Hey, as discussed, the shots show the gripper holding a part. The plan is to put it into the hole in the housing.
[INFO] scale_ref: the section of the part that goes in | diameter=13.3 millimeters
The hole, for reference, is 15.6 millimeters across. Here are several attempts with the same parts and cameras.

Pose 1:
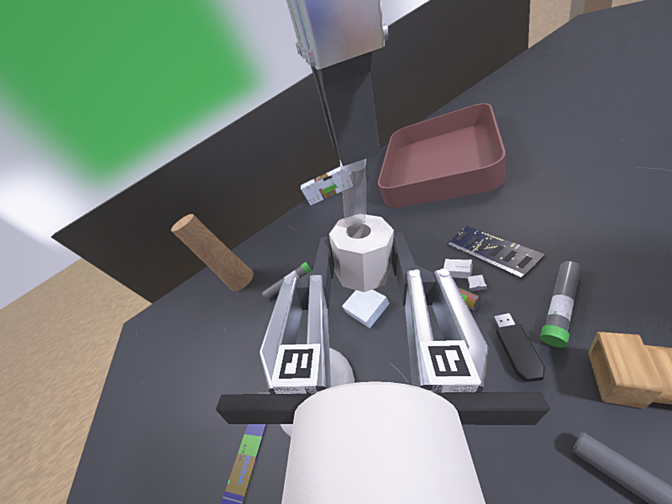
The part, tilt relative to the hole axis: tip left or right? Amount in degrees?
Left, 1.0°

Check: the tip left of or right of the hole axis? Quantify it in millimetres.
Left, 1.6 mm

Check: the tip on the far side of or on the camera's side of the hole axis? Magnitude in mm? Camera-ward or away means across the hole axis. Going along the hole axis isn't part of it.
Far side, 7.5 mm

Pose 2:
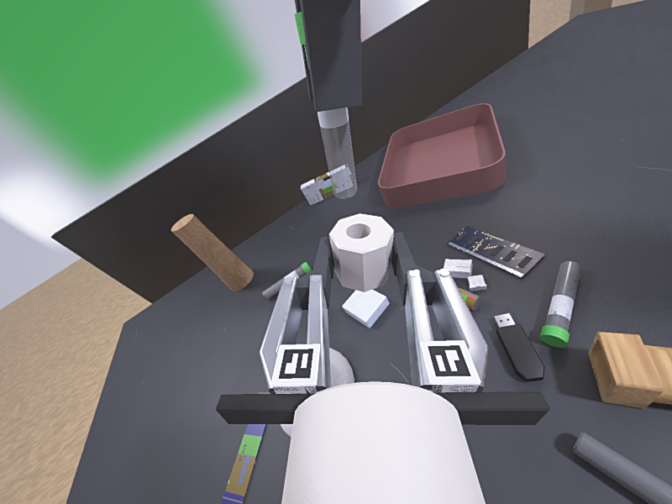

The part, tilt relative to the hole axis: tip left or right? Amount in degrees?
Right, 3.6°

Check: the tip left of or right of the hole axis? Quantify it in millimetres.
Left, 5.9 mm

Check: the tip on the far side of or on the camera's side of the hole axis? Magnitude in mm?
Far side, 2.4 mm

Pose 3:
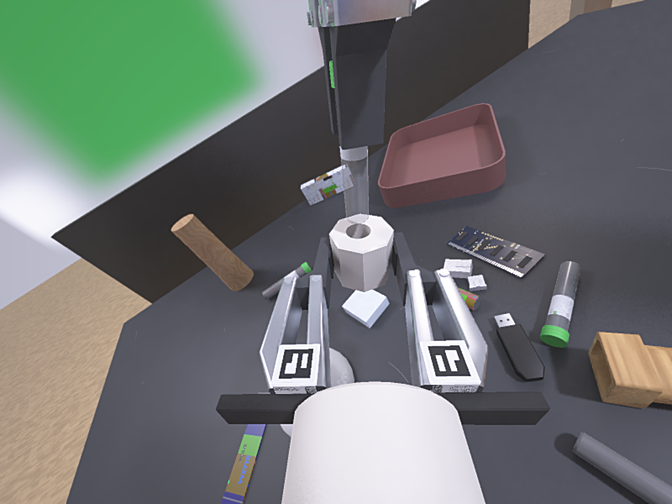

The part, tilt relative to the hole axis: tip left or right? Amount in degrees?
0.0°

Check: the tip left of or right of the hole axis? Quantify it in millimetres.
0.0 mm

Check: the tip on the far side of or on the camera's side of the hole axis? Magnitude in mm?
0.0 mm

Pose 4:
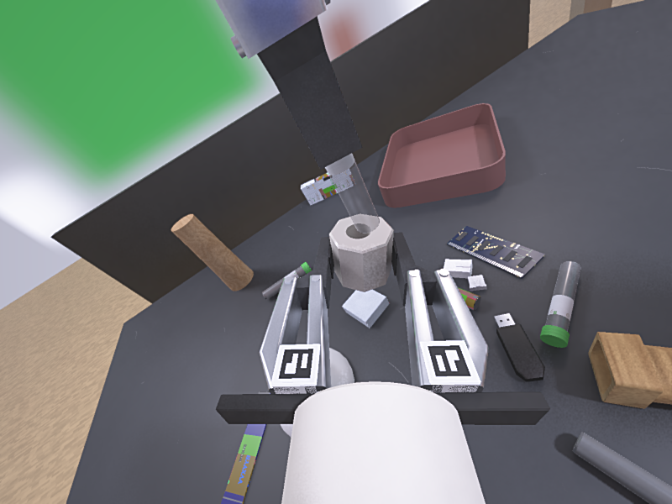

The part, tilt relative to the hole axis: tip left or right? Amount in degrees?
Right, 18.5°

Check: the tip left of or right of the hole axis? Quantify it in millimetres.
Right, 6.0 mm

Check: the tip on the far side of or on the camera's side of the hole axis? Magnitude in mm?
Camera's side, 12.5 mm

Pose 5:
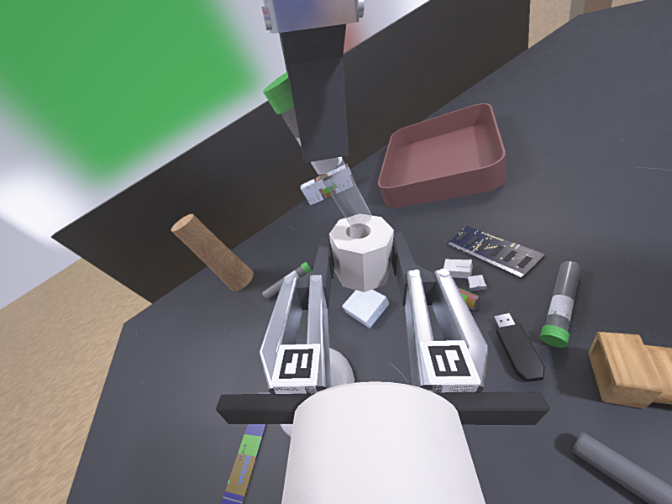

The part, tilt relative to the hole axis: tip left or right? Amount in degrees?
Right, 21.3°

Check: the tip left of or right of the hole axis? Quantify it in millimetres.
Right, 1.8 mm

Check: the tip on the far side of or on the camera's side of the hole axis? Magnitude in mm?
Camera's side, 6.9 mm

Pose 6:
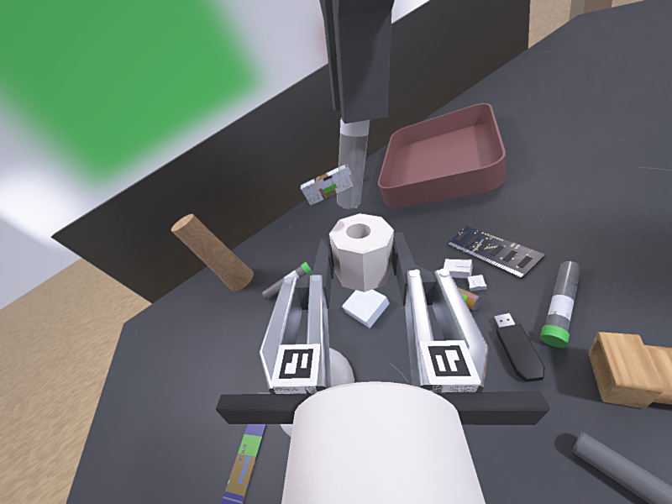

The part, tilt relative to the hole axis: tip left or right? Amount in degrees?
Left, 8.3°

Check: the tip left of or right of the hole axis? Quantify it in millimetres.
Left, 4.8 mm

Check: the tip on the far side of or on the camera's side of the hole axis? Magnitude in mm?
Camera's side, 0.7 mm

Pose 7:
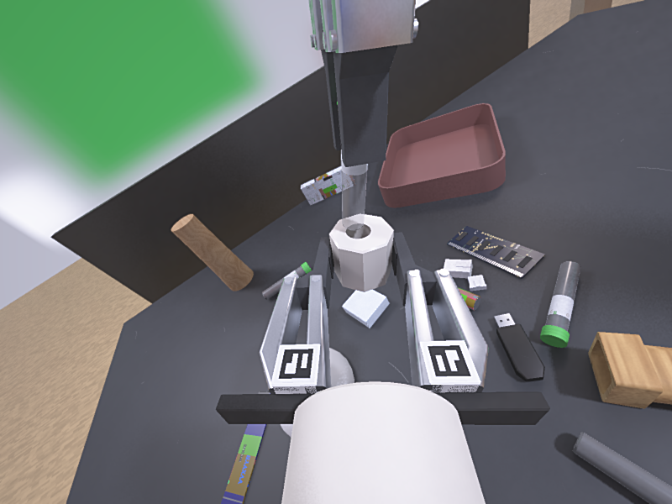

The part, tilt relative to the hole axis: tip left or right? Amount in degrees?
Left, 4.2°

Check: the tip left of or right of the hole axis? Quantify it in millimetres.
Left, 3.0 mm

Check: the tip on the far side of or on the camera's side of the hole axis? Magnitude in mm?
Far side, 3.4 mm

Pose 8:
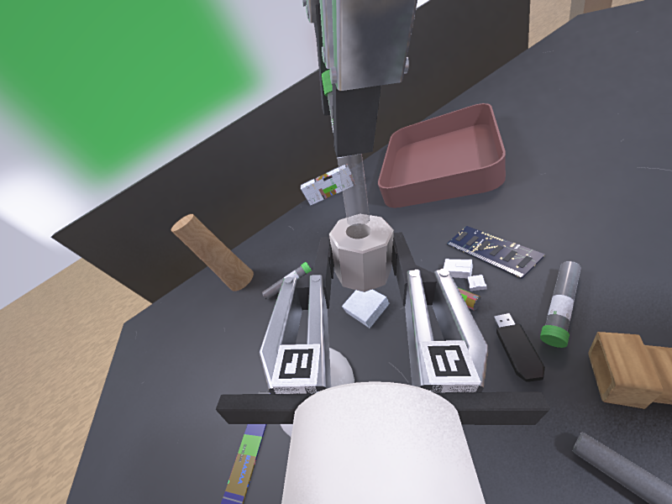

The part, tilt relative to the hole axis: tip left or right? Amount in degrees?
Right, 4.8°

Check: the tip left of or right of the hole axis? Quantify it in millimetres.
Right, 0.6 mm

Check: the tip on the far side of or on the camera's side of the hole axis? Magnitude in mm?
Camera's side, 2.4 mm
